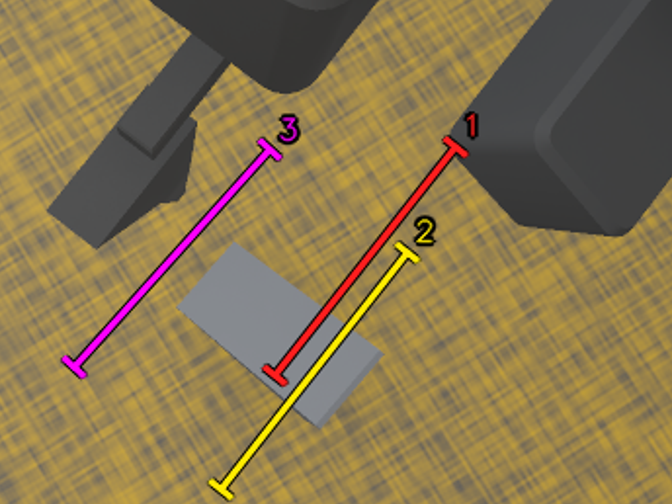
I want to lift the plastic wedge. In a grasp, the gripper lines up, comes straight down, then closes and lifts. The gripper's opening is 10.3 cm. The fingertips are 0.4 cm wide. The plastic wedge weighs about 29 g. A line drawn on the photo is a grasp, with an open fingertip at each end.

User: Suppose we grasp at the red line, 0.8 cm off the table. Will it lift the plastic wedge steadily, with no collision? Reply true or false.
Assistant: false
